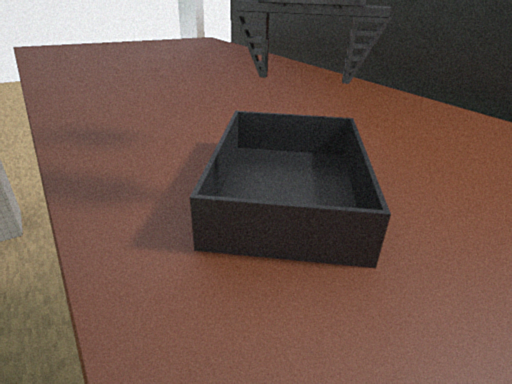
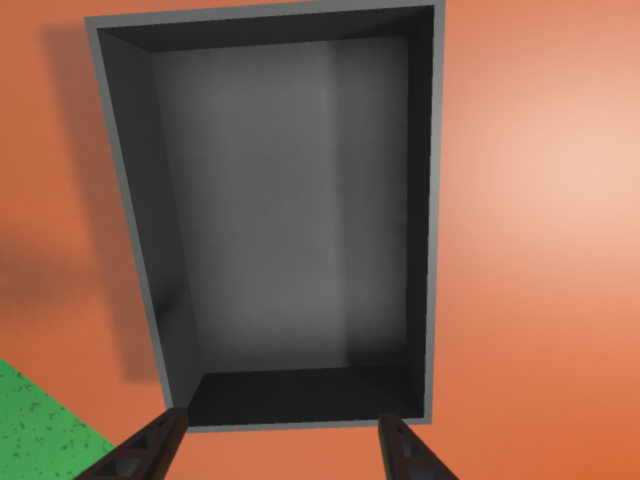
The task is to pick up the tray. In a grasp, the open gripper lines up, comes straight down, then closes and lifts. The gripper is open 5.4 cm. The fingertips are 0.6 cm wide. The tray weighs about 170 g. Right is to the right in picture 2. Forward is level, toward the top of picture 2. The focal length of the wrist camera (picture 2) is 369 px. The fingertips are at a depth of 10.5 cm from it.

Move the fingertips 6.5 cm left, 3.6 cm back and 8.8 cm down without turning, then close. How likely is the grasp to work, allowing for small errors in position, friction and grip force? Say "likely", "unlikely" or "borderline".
likely

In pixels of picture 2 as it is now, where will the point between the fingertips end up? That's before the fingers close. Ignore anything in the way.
(182, 351)
